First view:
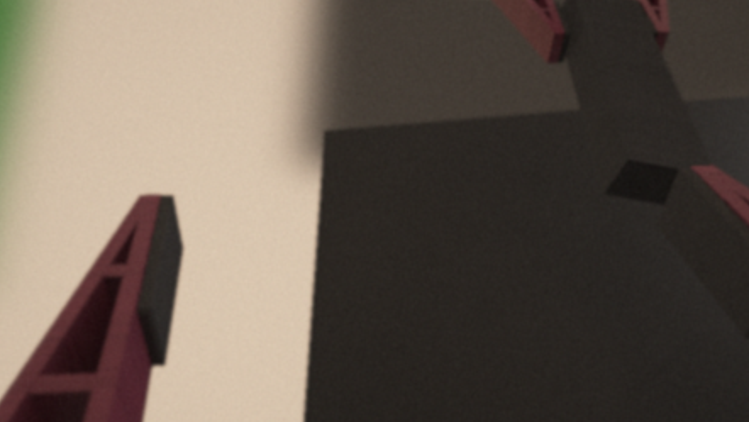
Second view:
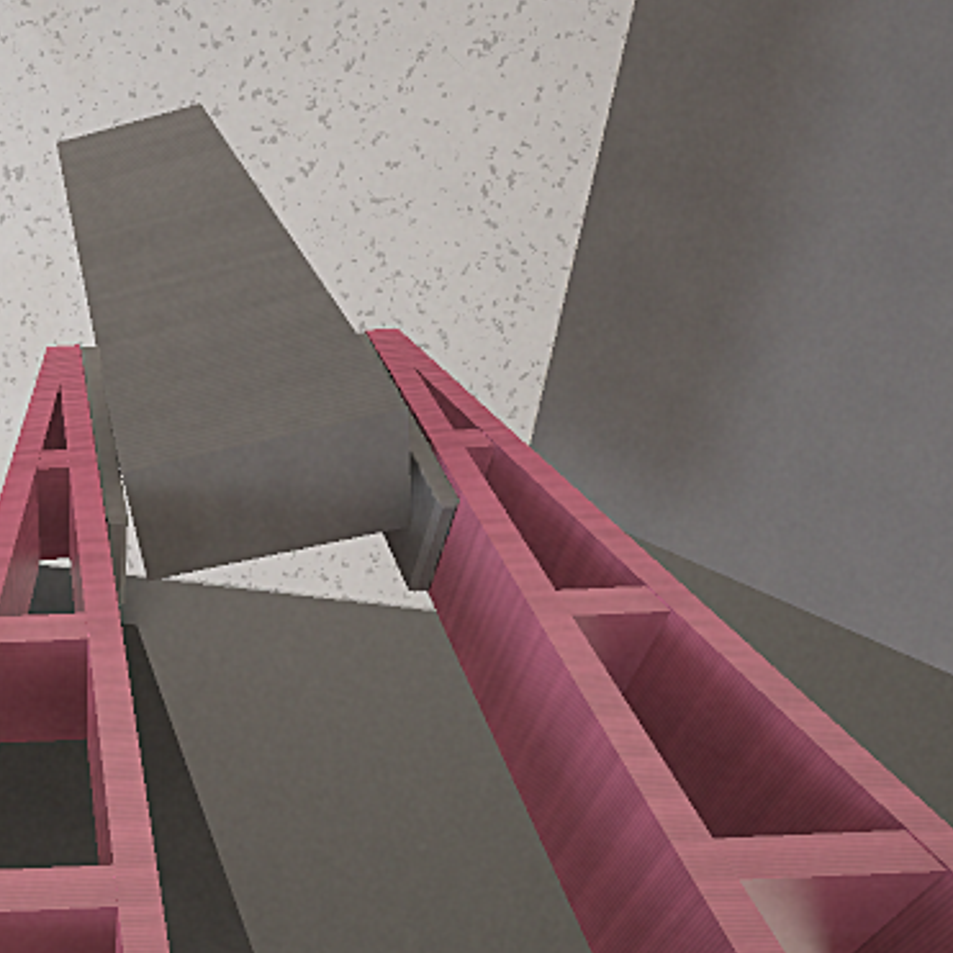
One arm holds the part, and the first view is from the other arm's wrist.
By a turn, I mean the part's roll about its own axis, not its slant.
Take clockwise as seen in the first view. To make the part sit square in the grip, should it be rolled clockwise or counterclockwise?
Counterclockwise
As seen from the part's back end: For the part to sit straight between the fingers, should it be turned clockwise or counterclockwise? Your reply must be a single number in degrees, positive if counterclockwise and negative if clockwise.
-12
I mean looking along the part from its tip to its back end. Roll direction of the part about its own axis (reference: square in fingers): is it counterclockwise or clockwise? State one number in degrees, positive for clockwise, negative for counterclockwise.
12
